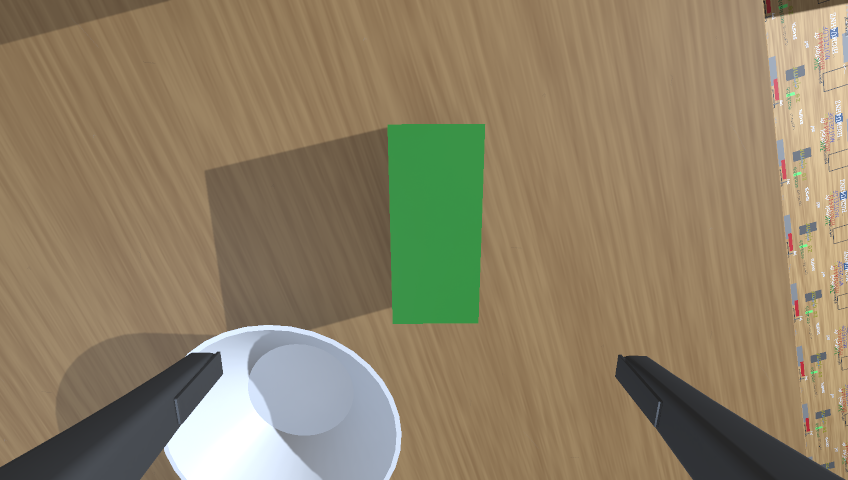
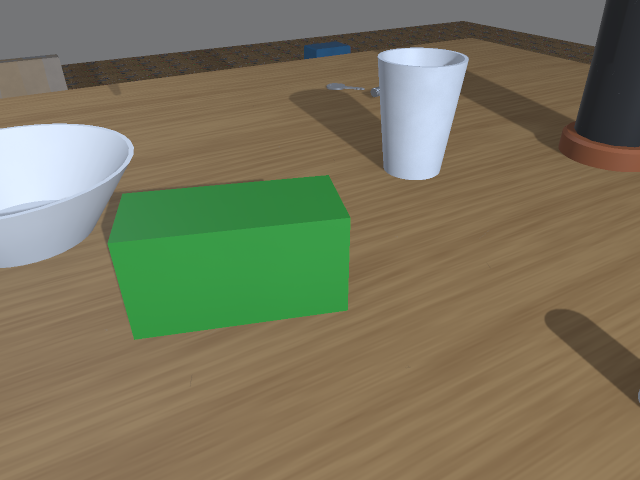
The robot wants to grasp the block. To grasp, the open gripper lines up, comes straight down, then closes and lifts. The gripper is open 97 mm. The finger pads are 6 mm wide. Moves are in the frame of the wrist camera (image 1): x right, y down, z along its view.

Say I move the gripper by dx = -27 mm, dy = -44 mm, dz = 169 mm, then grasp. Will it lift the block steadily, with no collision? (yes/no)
no

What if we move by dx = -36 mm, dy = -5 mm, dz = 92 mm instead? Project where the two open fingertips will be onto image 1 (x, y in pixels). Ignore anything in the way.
(243, 293) and (449, 295)

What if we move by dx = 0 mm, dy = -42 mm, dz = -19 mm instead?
(175, 181) and (660, 186)
